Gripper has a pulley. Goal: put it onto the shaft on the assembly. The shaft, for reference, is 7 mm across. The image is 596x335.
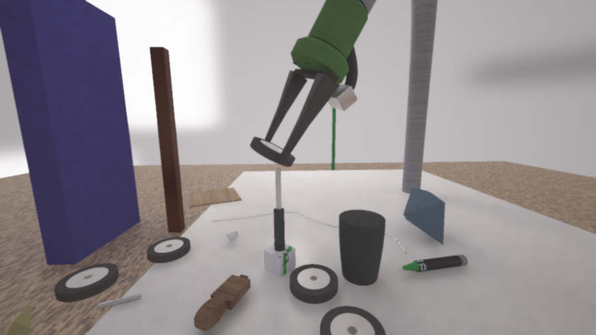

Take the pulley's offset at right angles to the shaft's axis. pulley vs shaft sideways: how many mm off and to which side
8.2 mm, left
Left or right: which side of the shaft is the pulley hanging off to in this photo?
left
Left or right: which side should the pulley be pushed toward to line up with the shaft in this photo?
right
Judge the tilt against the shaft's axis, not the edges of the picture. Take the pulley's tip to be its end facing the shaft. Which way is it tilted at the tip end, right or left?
left
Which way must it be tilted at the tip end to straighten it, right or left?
right
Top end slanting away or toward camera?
toward
